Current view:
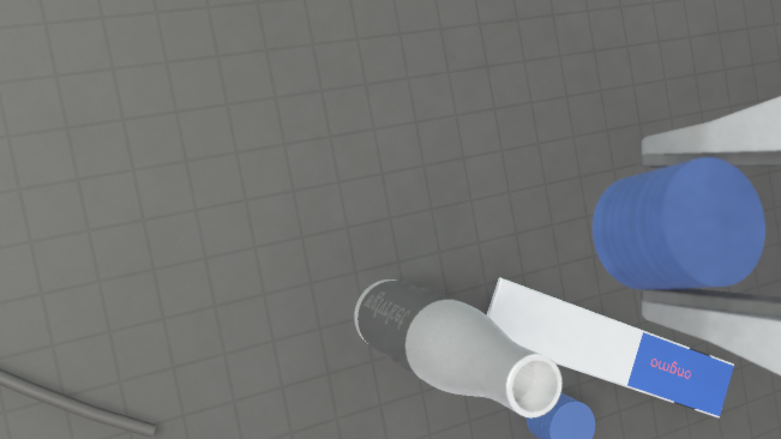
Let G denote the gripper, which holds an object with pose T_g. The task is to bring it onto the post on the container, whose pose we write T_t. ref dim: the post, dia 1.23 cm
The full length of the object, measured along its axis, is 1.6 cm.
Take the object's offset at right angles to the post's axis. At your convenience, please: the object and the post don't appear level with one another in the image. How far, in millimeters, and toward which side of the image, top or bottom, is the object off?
Toward the top, 29.3 mm
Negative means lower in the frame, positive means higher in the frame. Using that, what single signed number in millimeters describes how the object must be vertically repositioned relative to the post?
-29.3 mm
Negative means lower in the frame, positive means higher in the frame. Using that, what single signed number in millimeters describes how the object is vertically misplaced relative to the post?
+29.3 mm
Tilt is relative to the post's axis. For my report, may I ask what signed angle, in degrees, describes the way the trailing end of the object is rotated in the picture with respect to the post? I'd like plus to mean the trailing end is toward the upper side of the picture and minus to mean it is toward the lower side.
+8°
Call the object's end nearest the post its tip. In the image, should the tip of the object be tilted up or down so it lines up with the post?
up
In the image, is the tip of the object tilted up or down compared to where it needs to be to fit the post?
down
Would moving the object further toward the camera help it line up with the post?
No
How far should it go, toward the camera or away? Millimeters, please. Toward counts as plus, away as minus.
-13.9 mm
